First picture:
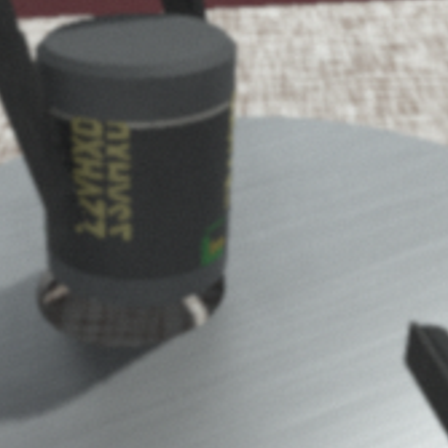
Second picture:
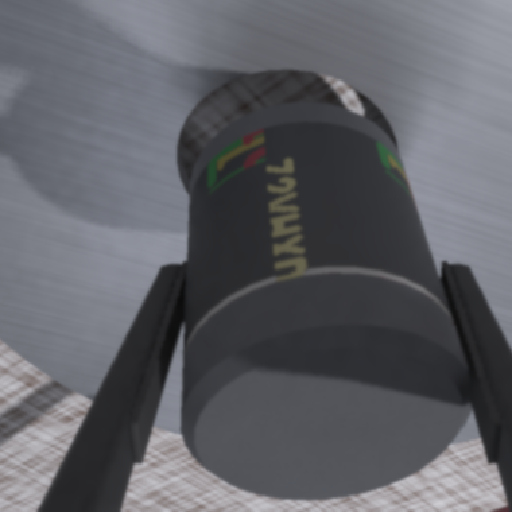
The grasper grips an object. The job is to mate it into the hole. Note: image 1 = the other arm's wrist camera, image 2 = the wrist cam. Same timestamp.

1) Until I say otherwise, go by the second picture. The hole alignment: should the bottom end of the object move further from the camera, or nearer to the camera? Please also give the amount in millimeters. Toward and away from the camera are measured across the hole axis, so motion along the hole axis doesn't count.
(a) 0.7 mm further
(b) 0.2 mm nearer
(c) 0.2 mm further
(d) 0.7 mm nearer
d
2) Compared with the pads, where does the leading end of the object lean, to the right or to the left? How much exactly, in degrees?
Left, 6°
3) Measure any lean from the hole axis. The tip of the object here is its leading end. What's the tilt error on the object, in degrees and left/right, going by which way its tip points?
6° left
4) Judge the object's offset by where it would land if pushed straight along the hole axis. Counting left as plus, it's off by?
-2.1 mm
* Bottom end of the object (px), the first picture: (136, 264)
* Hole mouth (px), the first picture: (130, 285)
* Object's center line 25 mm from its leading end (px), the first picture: (136, 167)
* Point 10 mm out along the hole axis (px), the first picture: (127, 251)
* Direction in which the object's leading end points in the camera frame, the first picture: [0.03, 0.88, 0.47]
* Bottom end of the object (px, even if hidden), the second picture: (297, 186)
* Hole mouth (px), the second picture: (288, 165)
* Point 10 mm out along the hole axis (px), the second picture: (286, 198)
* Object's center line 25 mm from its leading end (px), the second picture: (310, 278)
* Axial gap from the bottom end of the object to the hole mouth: 5.5 mm
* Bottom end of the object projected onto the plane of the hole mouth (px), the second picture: (298, 168)
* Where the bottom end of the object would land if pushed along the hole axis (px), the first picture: (138, 282)
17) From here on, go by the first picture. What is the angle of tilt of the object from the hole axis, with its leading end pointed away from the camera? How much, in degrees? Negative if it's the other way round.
-4
